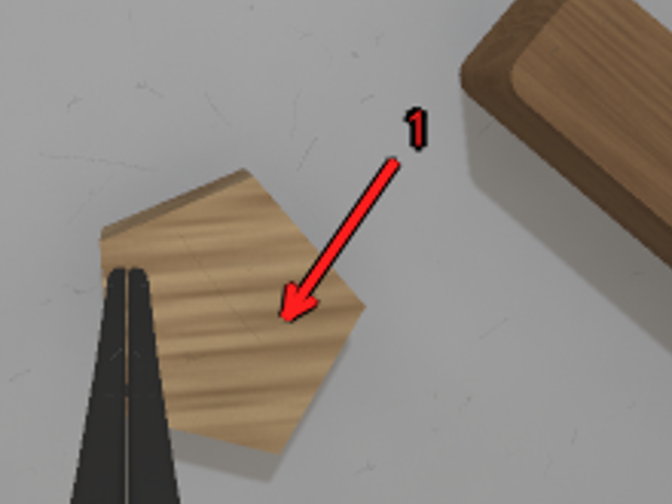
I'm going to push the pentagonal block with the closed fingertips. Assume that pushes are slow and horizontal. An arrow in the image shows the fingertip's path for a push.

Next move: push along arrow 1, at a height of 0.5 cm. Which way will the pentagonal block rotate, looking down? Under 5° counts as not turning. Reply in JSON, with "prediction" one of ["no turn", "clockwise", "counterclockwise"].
{"prediction": "clockwise"}
